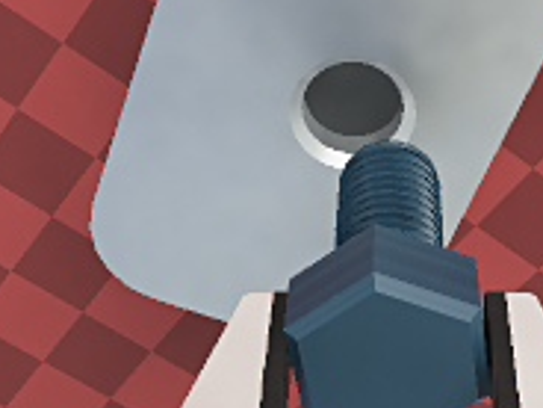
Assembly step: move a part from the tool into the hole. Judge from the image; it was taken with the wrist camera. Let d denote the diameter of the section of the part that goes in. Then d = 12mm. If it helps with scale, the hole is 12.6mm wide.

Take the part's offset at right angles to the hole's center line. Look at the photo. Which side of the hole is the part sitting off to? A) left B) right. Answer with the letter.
B
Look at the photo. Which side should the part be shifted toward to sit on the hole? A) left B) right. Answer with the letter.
A
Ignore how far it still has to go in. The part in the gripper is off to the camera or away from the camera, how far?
Away from the camera, 3 mm.
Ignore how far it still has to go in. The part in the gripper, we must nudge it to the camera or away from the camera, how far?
To the camera, 3 mm.
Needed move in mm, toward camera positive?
3 mm
